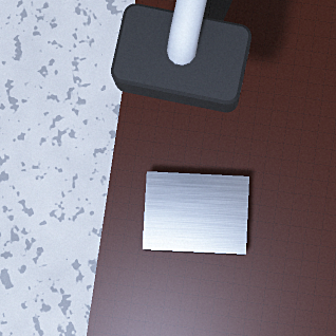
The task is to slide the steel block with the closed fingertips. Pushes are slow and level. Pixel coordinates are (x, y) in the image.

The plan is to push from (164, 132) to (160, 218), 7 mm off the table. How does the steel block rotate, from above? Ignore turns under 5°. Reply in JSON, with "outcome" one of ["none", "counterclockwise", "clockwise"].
{"outcome": "counterclockwise"}
